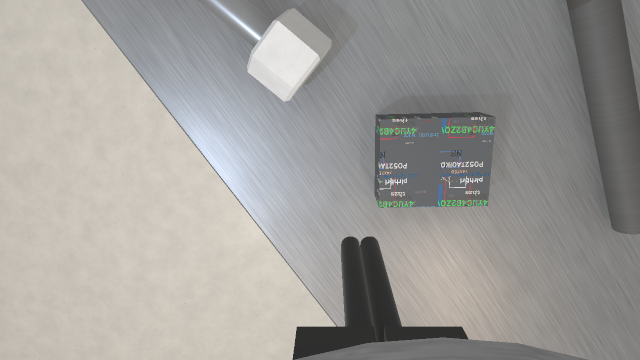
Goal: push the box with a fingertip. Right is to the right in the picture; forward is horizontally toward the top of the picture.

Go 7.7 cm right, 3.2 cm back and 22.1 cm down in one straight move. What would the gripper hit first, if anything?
The box
